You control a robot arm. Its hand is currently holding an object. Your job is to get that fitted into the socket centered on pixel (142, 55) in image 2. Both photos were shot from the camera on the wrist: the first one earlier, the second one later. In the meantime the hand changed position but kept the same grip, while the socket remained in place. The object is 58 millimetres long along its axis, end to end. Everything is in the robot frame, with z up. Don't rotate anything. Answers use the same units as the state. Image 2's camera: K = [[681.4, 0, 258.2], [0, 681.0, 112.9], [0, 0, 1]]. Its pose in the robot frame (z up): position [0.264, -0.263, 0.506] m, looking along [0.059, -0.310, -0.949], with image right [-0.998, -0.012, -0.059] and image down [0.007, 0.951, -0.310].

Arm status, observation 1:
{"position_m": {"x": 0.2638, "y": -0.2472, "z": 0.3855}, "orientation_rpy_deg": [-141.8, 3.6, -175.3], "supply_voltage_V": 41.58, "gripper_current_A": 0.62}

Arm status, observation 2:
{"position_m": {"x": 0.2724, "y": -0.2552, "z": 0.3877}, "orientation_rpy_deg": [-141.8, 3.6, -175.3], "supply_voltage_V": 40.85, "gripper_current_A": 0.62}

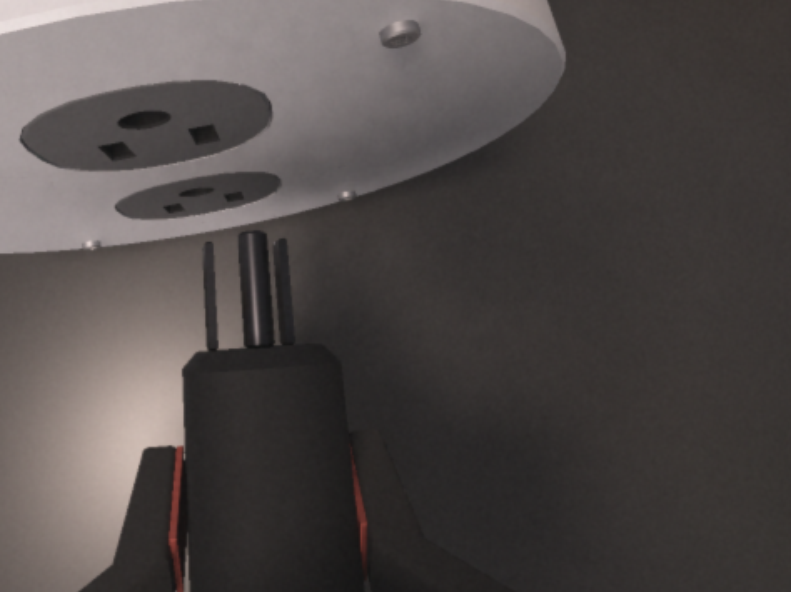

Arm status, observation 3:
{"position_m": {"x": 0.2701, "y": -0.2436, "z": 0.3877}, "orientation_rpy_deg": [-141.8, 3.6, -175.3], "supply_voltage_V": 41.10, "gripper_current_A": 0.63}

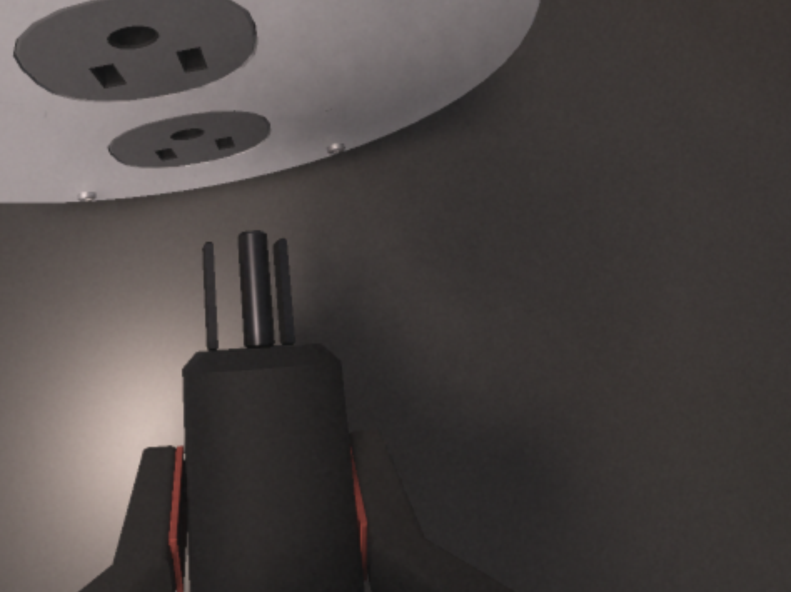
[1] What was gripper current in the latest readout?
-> 0.63 A
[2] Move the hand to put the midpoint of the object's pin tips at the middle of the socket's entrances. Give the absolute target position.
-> {"x": 0.2833, "y": -0.2657, "z": 0.4146}
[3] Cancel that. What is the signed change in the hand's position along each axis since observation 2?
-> {"x": -0.0023, "y": 0.0116, "z": 0.0000}
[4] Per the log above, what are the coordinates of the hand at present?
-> {"x": 0.2701, "y": -0.2436, "z": 0.3877}
